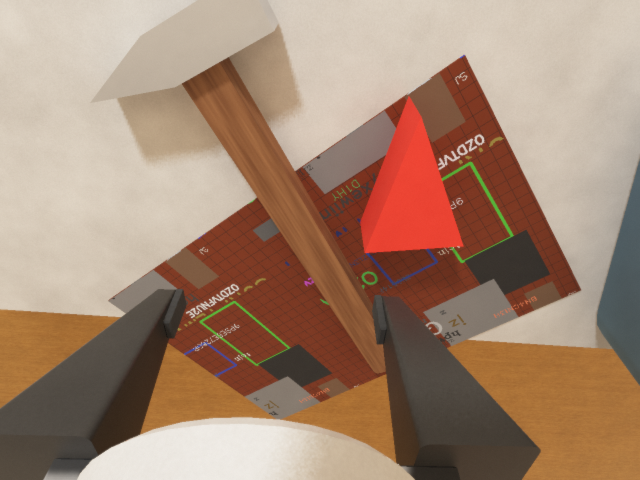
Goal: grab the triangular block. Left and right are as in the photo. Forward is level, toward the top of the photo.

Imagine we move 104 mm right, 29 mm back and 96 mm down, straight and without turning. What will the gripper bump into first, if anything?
The triangular block

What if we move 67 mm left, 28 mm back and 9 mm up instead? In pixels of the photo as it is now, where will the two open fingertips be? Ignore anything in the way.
[12, 369] and [191, 373]

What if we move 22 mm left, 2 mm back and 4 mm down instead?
[127, 293] and [311, 299]

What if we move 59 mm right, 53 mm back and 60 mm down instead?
[341, 291] and [461, 294]

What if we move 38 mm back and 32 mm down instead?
[219, 307] and [360, 312]

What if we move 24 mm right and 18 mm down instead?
[260, 264] and [430, 270]

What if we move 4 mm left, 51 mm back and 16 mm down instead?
[207, 354] and [351, 358]

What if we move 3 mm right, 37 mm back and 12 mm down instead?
[217, 340] and [371, 344]

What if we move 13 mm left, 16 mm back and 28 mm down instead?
[180, 278] and [334, 283]
